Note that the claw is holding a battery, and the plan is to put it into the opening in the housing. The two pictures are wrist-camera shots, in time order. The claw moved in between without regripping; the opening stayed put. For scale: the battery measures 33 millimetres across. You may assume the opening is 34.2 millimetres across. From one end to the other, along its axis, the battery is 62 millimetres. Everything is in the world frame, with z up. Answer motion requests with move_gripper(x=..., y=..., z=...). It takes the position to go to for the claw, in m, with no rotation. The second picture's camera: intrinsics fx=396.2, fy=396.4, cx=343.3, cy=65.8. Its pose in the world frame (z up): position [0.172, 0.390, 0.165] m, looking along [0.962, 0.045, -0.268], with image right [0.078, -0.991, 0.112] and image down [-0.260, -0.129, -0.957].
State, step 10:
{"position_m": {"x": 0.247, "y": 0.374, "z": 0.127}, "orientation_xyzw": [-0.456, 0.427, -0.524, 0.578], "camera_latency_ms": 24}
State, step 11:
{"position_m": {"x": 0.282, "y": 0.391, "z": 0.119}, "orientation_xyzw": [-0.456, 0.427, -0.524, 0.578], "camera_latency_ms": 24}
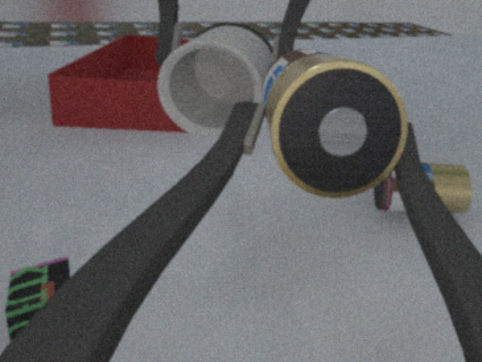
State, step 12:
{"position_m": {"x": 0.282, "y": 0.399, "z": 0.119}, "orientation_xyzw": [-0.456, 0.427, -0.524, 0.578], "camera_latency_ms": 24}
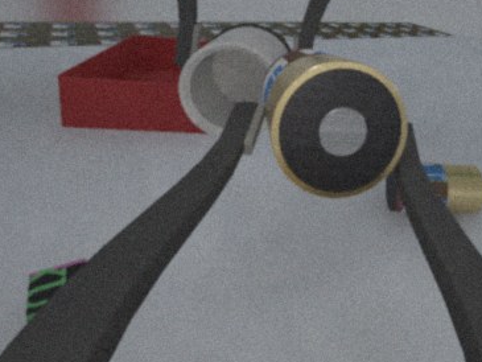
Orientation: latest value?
[-0.456, 0.427, -0.524, 0.578]

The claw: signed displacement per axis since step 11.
{"x": 0.000, "y": 0.008, "z": 0.000}
